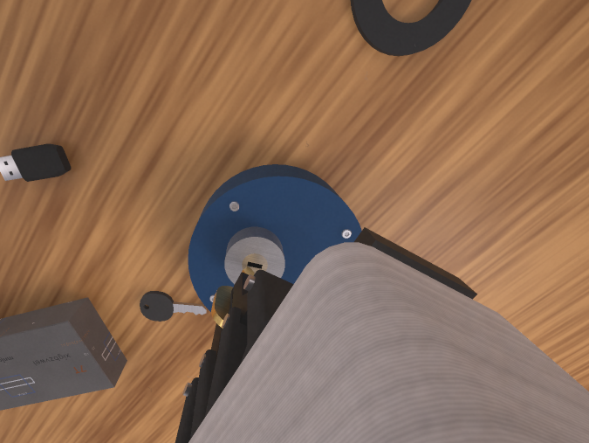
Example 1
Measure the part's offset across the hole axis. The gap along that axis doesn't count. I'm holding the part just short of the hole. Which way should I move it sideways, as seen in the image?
Right.
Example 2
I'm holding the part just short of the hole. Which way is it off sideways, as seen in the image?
Left.
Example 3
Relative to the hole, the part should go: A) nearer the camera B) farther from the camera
A
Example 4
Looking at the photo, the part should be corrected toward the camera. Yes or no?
Yes
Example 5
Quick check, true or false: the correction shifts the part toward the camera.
True
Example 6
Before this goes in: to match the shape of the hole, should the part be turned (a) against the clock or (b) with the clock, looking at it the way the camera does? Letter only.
a
